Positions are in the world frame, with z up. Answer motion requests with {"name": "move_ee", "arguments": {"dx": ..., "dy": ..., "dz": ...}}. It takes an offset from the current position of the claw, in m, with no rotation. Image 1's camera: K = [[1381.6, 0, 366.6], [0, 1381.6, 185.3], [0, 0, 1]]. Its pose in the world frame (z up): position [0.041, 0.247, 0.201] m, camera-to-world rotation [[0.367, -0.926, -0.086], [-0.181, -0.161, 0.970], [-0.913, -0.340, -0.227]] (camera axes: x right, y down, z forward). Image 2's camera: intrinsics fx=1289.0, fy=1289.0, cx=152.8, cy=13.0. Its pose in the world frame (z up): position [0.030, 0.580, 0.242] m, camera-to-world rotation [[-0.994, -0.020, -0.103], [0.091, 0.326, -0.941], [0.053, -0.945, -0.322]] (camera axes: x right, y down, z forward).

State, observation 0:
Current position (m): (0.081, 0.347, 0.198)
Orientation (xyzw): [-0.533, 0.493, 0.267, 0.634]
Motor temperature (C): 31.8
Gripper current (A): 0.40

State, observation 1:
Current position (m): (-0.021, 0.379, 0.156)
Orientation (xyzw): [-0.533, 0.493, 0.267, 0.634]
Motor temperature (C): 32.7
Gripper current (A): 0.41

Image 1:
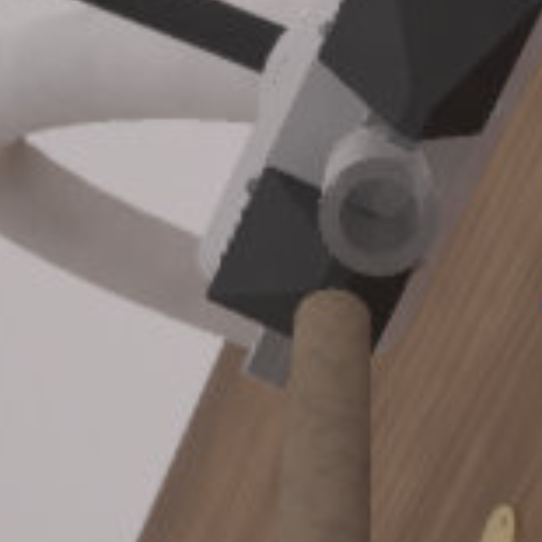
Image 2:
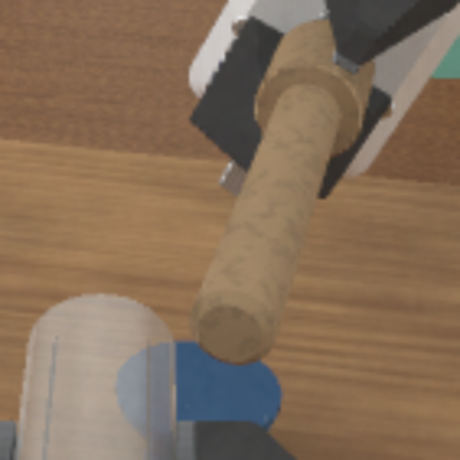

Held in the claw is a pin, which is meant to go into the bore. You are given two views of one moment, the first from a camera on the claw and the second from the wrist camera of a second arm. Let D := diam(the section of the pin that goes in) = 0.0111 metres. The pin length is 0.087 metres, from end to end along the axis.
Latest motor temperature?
32.7 C
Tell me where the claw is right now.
(-0.021, 0.379, 0.156)
